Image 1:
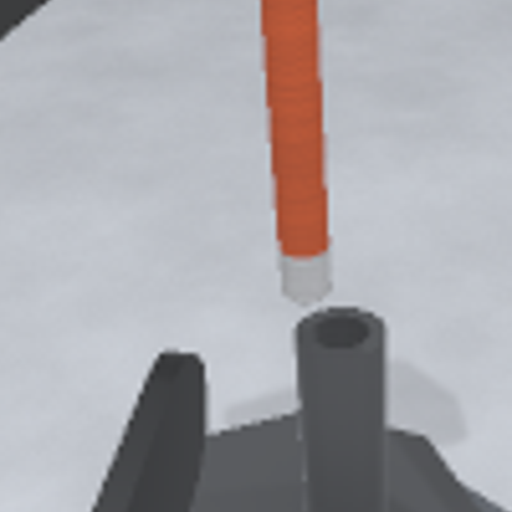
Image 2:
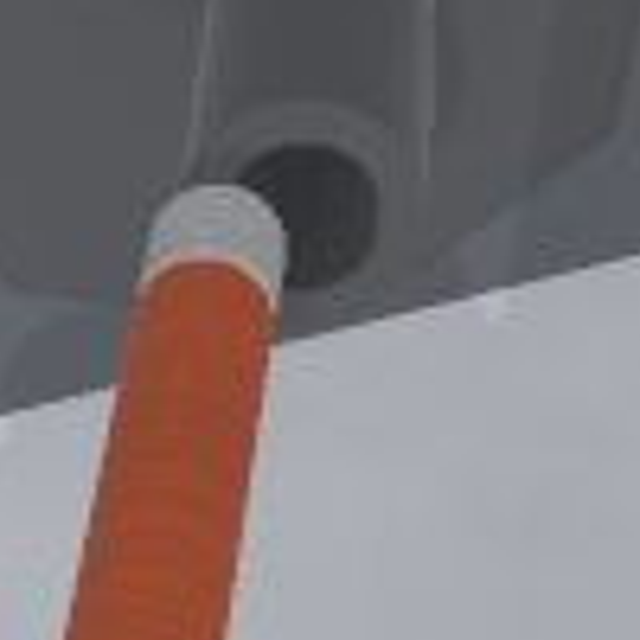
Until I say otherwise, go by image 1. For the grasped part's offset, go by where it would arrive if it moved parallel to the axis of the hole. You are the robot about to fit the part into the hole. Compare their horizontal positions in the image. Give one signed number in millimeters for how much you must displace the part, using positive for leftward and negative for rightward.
-6 mm
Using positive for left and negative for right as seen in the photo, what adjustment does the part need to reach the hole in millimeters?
-6 mm
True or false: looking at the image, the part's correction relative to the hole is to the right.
True
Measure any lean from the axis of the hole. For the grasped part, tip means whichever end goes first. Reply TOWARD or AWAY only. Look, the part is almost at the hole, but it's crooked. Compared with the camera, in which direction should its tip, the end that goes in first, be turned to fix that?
TOWARD
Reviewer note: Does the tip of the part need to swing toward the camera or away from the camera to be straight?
The tip needs to swing 2° toward the camera.
